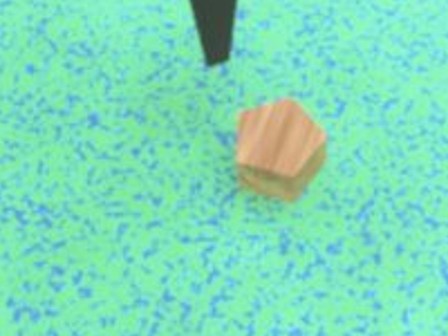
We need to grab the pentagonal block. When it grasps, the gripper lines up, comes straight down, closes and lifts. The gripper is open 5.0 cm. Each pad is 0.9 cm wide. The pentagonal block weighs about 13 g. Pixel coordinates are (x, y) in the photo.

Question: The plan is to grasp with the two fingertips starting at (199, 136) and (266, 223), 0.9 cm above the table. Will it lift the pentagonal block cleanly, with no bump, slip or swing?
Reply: No.
